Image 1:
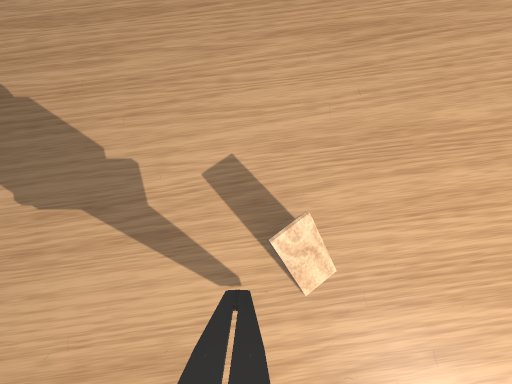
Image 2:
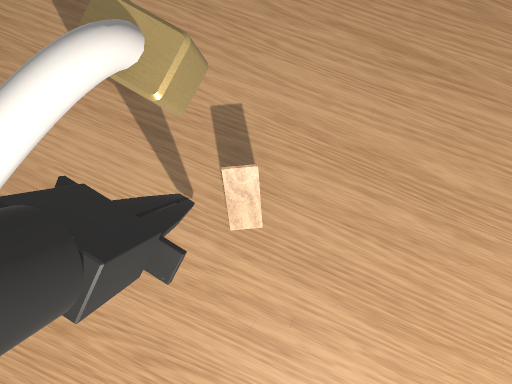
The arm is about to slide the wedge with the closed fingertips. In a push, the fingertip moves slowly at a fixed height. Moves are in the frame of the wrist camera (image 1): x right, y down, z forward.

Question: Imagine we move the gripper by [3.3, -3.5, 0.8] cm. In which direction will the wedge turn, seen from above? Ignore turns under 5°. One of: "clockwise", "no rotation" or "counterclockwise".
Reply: clockwise

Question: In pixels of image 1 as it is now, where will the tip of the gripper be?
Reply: [279, 243]
